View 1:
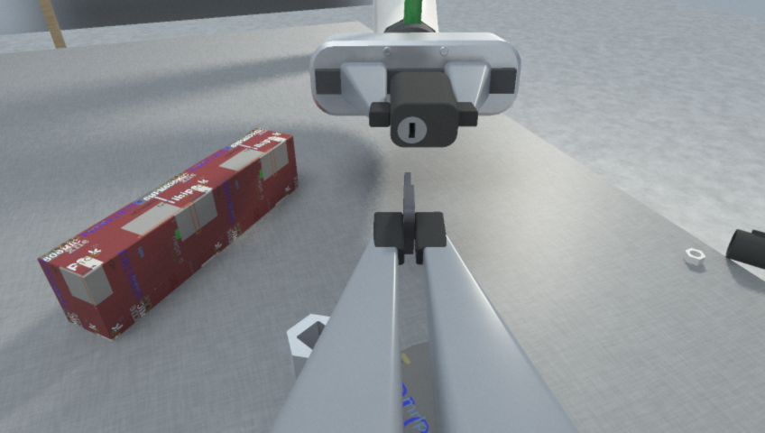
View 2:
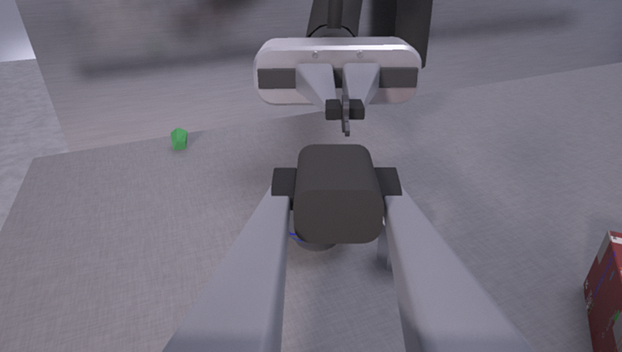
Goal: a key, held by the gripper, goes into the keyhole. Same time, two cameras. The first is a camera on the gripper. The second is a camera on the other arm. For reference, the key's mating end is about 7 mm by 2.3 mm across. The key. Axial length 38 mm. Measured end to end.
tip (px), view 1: [407, 175]
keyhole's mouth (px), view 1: [412, 130]
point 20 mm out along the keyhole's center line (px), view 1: [413, 152]
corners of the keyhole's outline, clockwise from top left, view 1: [409, 122], [415, 122], [415, 137], [408, 137]
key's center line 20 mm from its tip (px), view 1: [408, 204]
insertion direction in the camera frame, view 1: [0.01, -0.60, 0.80]
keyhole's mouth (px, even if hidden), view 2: [346, 171]
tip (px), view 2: [347, 132]
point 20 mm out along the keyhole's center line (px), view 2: [343, 151]
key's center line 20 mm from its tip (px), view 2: [345, 118]
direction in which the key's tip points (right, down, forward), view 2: [-0.03, 0.48, -0.88]
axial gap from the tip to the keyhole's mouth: 40.3 mm
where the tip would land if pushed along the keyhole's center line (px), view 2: [354, 168]
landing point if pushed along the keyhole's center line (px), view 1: [405, 127]
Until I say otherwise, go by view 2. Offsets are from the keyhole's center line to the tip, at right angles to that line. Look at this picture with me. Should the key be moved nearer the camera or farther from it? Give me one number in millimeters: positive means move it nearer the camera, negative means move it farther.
-0.9 mm
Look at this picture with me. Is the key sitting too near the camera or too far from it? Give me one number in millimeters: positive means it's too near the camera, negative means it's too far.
+0.9 mm
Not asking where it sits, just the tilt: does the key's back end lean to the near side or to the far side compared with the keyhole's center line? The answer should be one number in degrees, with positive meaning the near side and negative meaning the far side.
1
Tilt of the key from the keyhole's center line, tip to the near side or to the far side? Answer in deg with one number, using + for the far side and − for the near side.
1
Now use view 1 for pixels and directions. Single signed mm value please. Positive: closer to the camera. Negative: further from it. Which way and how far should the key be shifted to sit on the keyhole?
-1.7
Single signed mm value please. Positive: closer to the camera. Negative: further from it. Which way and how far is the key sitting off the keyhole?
1.7
